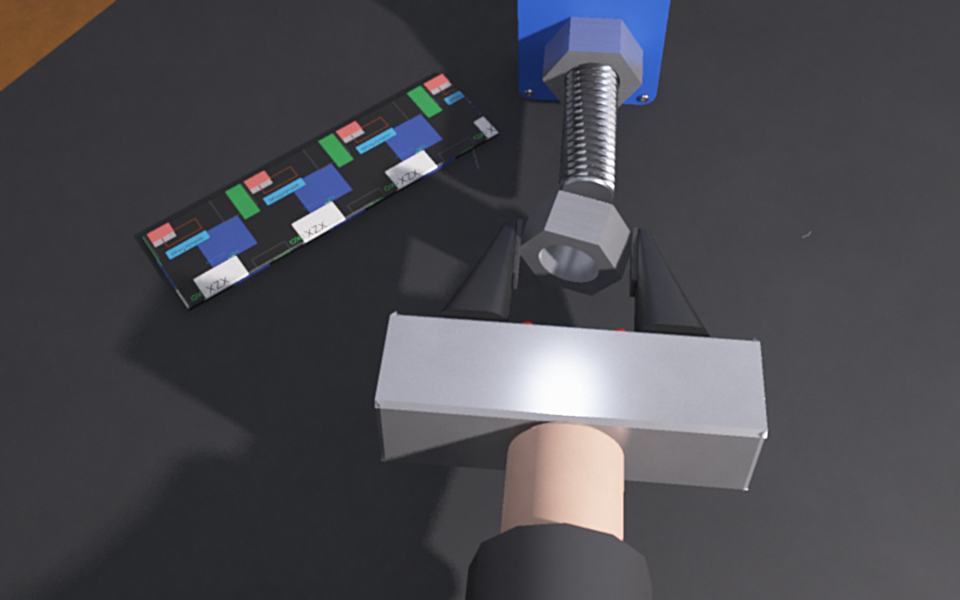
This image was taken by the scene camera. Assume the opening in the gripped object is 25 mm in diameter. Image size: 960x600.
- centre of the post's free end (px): [585, 196]
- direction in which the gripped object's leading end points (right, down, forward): [0.32, -0.81, 0.48]
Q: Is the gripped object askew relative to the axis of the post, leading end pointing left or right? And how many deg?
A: 14 degrees right
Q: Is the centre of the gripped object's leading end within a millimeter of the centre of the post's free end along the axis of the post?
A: no
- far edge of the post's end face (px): [585, 211]
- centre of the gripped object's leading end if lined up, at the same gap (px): [584, 225]
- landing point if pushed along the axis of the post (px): [584, 194]
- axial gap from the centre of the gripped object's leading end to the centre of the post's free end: 1.5 cm
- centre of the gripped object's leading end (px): [582, 224]
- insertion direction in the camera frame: [0.09, -0.85, 0.51]
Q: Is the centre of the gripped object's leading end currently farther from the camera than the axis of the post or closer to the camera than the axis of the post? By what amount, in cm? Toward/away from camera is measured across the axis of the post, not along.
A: 0.1 cm closer
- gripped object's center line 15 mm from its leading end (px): [572, 253]
